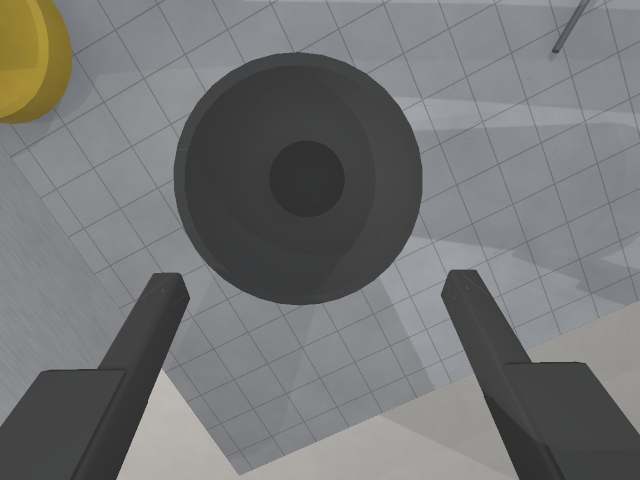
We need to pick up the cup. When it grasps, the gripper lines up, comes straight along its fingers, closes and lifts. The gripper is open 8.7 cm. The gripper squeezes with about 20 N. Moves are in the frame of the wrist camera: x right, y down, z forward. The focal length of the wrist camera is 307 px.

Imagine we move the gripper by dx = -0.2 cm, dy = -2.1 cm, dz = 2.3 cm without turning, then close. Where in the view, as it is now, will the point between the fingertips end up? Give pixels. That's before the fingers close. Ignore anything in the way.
(312, 225)

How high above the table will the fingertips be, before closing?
8.4 cm

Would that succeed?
Yes.
